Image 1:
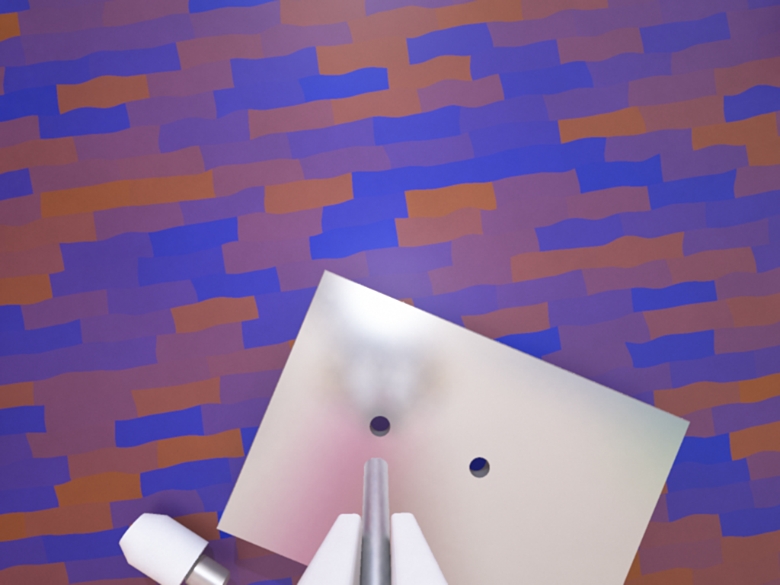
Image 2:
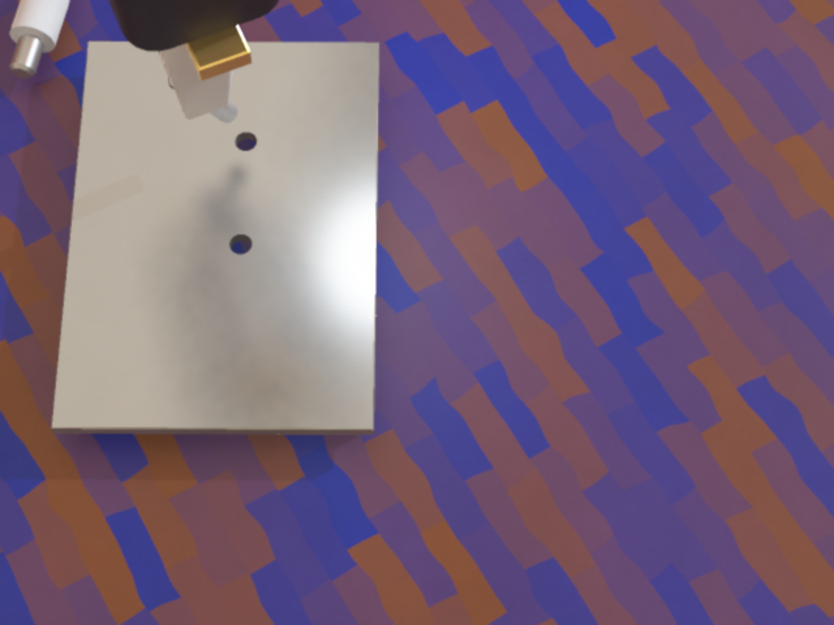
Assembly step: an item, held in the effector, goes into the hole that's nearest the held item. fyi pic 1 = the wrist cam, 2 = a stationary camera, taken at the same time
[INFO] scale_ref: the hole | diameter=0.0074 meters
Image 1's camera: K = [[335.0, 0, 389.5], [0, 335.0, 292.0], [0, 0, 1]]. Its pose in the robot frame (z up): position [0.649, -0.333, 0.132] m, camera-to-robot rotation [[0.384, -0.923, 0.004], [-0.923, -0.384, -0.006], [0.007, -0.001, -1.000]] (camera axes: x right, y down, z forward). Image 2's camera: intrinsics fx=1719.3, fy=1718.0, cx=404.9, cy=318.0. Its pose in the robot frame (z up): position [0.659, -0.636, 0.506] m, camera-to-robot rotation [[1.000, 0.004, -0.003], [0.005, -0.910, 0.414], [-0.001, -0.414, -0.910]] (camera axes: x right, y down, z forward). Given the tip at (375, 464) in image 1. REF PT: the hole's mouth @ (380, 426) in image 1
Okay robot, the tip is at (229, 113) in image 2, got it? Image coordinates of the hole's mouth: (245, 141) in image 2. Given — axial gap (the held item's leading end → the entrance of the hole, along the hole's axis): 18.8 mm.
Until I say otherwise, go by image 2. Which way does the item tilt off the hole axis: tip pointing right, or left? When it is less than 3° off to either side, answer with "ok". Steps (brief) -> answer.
Tip at (229, 113)
10 mm back along its center line: (214, 103)
If it were straight, that would be at (226, 96)
The difference has a component of 12.9 px left
At about 3.19 px/mm, that's 12.9 / 3.19 = 4.0 mm
Its tail end leans asin(4.0 / 10) = 24° that way, so its tip points right
So: right
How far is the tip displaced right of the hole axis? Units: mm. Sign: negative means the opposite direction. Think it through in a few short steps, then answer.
Tip at (229, 113), hole at (245, 141)
Gap along the axis ≈ 18.8 mm
Pushed straight in, it lands at (234, 143)
Its miss has a component of 11.4 px left
Scale that way ≈ 3.04 px/mm
Offset = 11.4 / 3.04 = 3.8 mm
So: -3.8
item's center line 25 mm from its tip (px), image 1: (375, 560)
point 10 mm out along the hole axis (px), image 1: (379, 438)
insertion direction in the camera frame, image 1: [-0.01, 0.00, 1.00]
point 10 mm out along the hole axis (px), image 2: (243, 125)
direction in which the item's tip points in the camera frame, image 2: [0.38, 0.21, 0.90]
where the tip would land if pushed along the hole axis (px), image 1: (377, 436)
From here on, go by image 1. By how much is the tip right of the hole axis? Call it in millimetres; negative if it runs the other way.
-0.5
